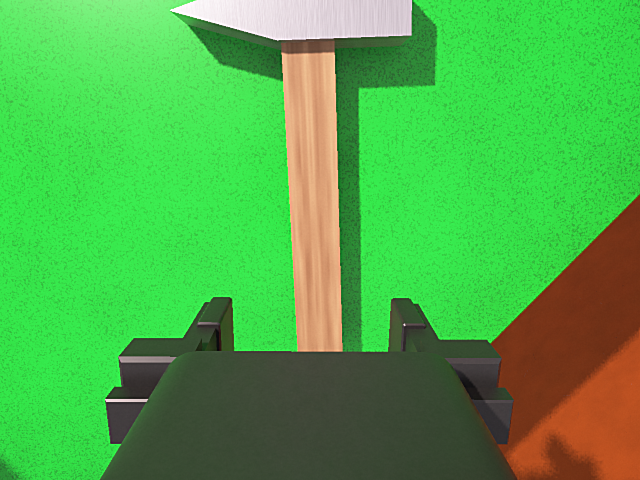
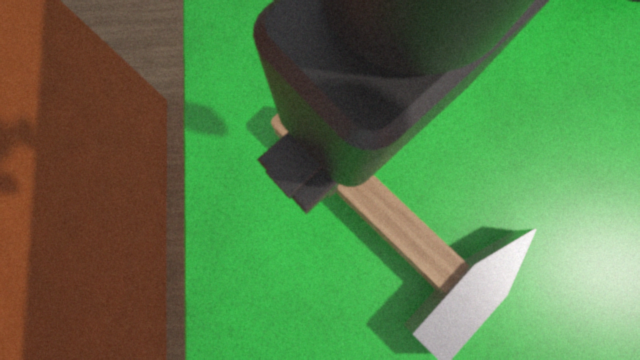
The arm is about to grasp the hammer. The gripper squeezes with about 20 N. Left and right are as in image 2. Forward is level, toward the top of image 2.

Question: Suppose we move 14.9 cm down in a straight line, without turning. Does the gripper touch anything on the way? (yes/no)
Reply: yes
